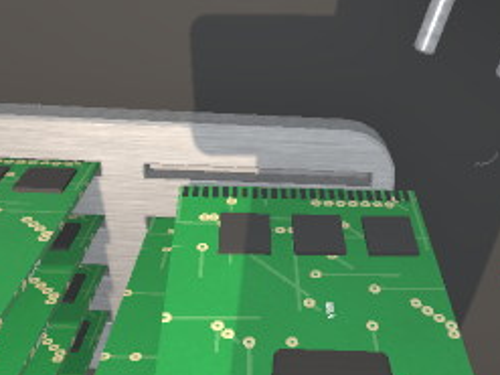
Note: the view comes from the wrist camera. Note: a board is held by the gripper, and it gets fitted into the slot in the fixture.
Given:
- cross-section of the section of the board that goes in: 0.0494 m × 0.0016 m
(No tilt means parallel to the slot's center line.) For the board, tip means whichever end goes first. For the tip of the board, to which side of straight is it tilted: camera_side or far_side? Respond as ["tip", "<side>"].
["tip", "camera_side"]

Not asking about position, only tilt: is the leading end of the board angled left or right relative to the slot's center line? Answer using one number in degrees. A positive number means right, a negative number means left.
-1.4

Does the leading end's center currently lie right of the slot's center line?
yes

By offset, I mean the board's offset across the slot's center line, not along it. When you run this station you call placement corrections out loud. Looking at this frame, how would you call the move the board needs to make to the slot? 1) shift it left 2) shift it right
1

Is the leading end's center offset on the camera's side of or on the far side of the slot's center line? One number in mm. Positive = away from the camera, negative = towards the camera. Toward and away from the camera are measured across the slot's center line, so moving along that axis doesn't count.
-1.3

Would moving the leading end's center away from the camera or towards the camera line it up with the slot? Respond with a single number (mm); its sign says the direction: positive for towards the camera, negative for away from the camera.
-1.3

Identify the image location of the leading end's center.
[298, 190]

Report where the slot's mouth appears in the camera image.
[259, 176]

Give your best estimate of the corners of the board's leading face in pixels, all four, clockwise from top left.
[182, 184], [411, 190], [409, 195], [182, 190]

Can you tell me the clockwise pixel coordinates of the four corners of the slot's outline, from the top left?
[144, 164], [372, 173], [370, 187], [145, 178]

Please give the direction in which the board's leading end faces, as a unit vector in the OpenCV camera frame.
[-0.08, -0.62, 0.78]

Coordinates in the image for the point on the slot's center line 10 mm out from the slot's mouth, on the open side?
[258, 194]

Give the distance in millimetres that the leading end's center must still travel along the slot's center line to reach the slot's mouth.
11.0 mm

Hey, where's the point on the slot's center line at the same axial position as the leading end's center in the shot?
[258, 196]

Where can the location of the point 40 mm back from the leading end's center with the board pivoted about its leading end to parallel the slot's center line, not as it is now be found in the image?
[308, 296]

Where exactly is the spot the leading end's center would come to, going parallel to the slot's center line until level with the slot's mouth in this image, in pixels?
[297, 170]
